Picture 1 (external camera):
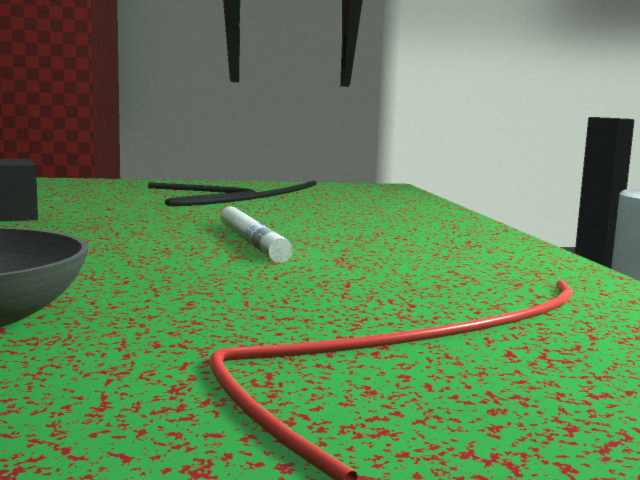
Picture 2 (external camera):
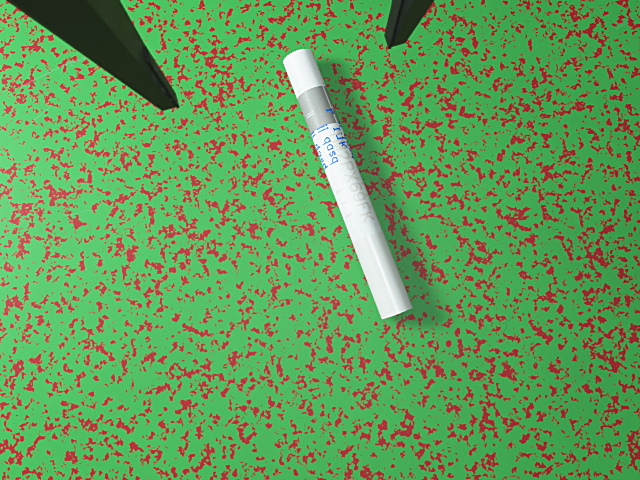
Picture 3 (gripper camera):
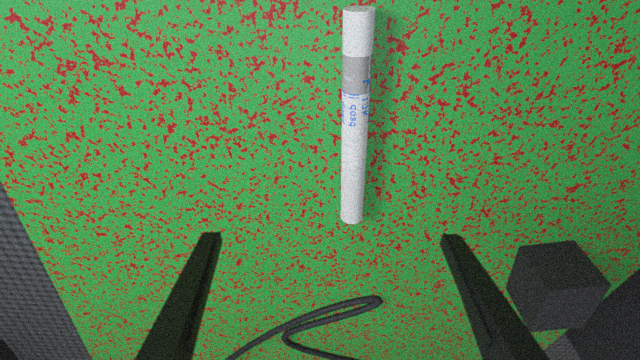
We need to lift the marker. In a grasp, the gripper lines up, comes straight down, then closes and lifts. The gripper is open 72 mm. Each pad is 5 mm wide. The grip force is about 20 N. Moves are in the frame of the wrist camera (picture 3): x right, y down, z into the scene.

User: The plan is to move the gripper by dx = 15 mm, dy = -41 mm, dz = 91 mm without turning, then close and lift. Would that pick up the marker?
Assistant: No.

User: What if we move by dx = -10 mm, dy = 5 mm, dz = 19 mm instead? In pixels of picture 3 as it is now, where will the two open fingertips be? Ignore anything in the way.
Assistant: (211, 240) and (398, 241)

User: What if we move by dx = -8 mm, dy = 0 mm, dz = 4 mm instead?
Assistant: (200, 234) and (412, 236)

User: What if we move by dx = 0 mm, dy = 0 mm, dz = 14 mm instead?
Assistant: (233, 229) and (427, 231)

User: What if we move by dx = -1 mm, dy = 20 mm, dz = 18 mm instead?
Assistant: (232, 281) and (420, 281)
